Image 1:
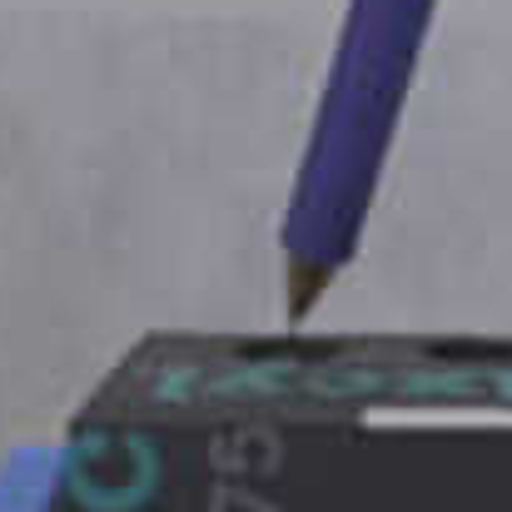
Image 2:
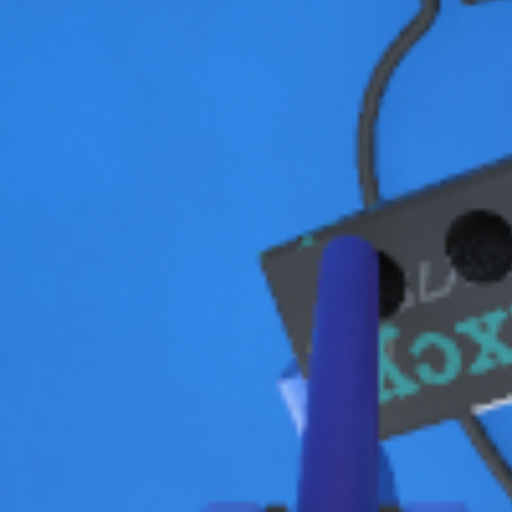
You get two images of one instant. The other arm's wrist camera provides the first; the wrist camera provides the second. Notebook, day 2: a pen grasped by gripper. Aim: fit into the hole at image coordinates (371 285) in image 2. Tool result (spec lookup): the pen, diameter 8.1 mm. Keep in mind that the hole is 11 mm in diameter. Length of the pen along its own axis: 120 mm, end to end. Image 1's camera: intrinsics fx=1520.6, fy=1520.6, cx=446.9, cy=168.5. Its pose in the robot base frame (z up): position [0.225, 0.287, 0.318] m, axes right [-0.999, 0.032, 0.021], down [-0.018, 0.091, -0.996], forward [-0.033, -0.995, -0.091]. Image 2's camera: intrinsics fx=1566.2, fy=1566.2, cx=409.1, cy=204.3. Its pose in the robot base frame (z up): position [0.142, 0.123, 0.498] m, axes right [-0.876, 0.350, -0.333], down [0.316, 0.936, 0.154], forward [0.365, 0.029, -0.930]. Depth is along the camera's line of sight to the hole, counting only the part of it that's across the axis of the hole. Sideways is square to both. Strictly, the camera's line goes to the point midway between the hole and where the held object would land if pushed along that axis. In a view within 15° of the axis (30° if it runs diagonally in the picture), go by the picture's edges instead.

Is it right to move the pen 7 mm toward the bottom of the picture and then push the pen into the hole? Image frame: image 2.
No. Swing the pen's rear end 16° toward the top of the picture and 15° to the far side, pivoting on its leading end. Then make that move, and guide it straight in.
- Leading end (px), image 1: (289, 333)
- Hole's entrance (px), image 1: (289, 350)
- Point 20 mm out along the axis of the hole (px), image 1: (290, 148)
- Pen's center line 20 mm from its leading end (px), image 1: (344, 159)
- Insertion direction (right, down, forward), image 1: [-0.02, 1.00, 0.09]
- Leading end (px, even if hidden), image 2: (350, 240)
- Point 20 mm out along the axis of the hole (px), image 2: (318, 314)
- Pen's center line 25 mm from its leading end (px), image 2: (347, 298)
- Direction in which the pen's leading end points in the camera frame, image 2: [-0.02, -0.29, 0.96]
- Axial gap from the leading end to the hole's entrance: 0 mm
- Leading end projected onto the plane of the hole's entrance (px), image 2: (351, 239)
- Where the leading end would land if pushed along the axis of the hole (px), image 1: (289, 335)
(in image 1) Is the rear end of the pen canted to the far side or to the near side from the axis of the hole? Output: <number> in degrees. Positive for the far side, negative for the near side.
-16
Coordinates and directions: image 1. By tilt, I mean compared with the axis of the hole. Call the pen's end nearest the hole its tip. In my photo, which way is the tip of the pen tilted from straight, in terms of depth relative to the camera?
Away from the camera
